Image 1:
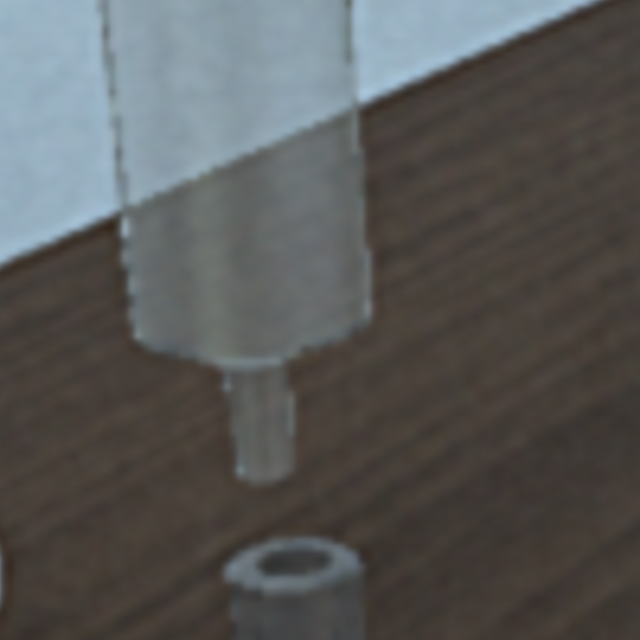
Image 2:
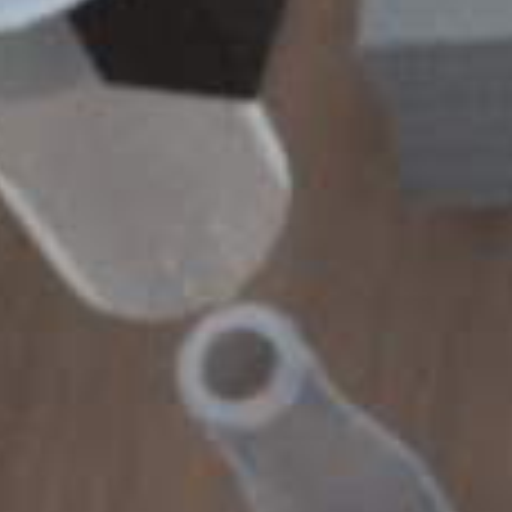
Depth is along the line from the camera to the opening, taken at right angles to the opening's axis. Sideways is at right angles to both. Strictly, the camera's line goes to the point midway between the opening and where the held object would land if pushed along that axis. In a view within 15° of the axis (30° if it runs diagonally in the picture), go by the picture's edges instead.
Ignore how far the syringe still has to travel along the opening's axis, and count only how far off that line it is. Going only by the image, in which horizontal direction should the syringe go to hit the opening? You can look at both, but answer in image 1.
Rightward
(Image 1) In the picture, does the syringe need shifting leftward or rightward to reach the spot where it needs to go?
It needs shifting rightward.
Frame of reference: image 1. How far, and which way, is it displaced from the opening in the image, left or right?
1.9 mm left
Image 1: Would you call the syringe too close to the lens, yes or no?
Yes
